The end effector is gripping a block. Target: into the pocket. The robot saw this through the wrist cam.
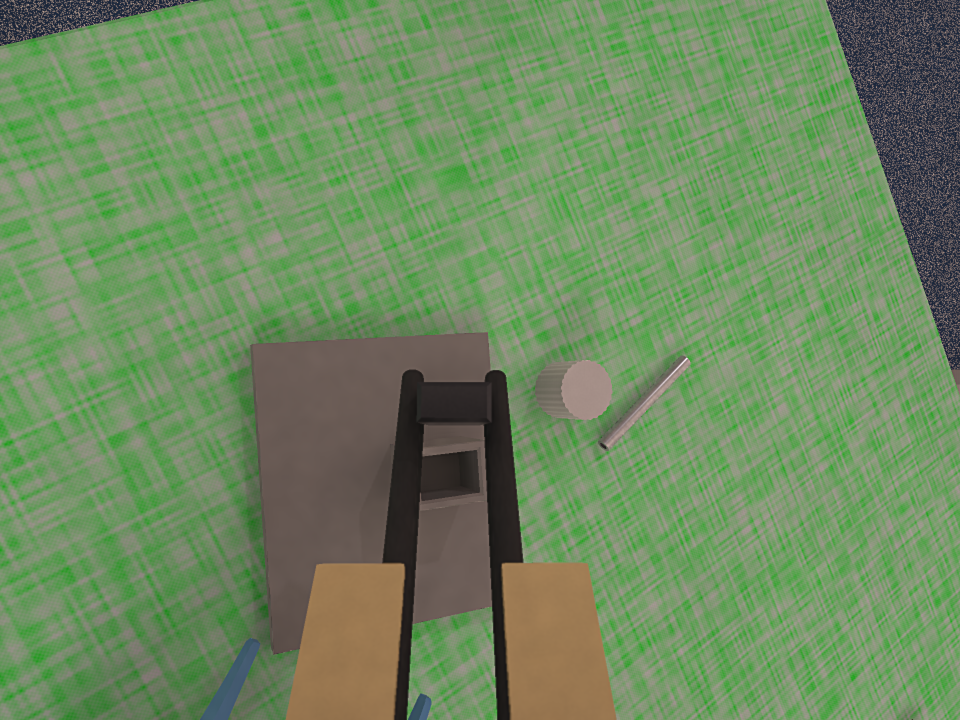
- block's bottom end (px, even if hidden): [454, 411]
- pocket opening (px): [450, 475]
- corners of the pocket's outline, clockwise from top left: [419, 457], [478, 450], [481, 492], [422, 501]
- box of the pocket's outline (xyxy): [419, 450, 481, 501]
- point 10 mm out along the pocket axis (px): [460, 478]
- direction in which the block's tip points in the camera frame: [-0.04, 0.10, 0.99]
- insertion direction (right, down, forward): [-0.40, 0.04, 0.92]

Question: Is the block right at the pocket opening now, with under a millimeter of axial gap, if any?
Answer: no
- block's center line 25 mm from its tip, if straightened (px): [487, 414]
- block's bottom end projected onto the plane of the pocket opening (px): [414, 408]

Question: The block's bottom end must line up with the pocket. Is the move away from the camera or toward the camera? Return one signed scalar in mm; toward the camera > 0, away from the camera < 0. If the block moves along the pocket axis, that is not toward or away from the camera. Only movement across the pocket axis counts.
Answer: -18.8

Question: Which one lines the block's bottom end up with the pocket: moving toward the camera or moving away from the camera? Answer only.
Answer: away

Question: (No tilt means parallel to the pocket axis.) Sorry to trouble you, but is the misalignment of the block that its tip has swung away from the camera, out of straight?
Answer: Yes

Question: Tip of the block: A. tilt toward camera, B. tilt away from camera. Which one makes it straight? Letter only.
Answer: A

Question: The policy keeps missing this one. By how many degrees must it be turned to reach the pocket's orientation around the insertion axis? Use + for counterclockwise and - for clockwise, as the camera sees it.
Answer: 5°

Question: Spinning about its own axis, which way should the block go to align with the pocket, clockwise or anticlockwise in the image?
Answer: It should go anticlockwise.
